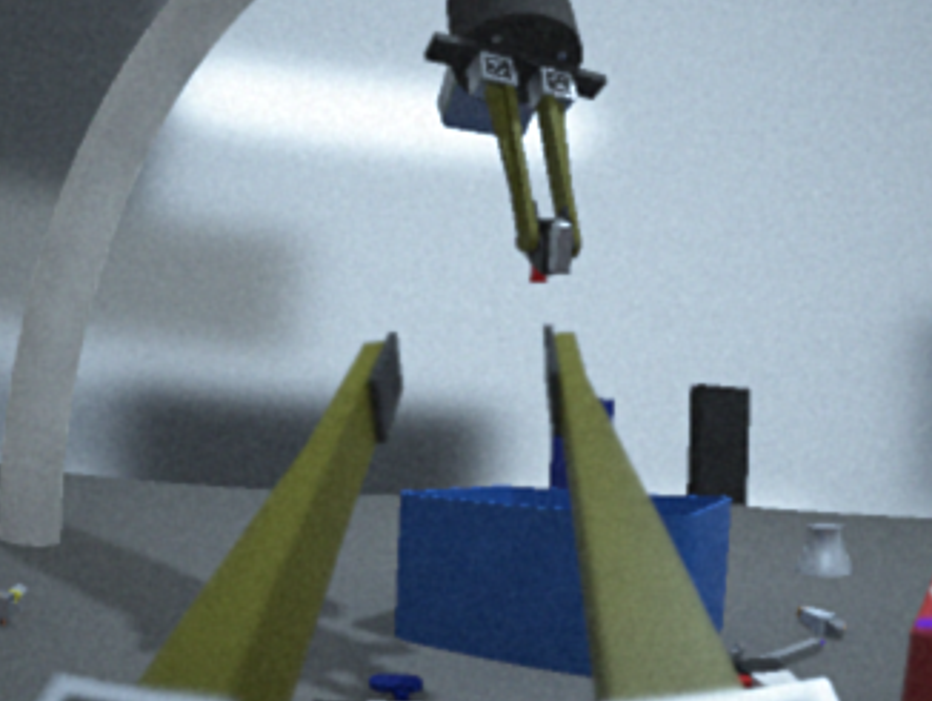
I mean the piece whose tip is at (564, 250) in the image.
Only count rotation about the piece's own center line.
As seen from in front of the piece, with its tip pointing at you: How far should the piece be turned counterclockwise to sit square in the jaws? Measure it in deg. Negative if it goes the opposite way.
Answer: -9
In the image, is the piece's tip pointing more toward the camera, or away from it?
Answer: Toward
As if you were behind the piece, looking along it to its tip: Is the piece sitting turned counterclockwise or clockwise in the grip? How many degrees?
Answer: Clockwise, 9°
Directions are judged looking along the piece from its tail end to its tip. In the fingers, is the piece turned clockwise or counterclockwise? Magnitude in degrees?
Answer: Clockwise, 9°
